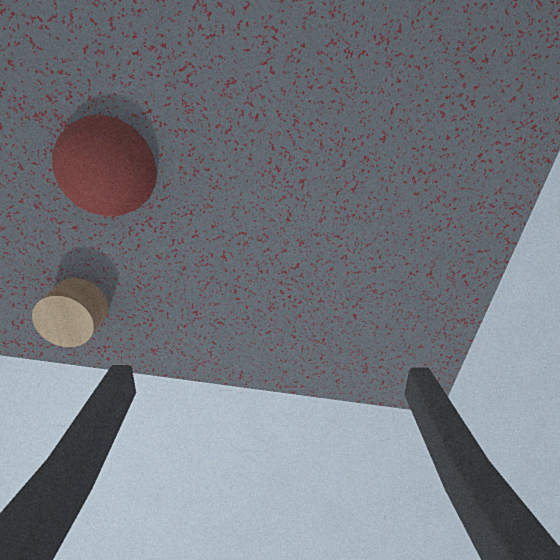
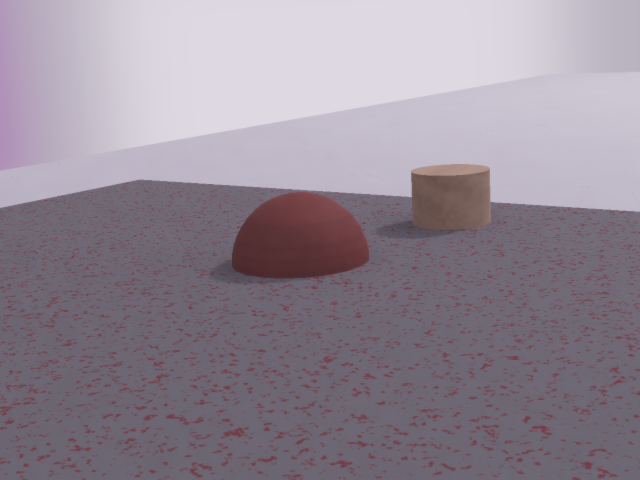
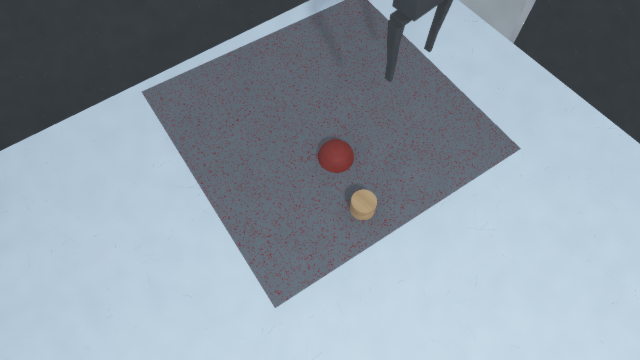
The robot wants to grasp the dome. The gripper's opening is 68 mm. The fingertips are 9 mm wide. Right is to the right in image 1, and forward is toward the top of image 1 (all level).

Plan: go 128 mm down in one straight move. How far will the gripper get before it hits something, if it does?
All the way
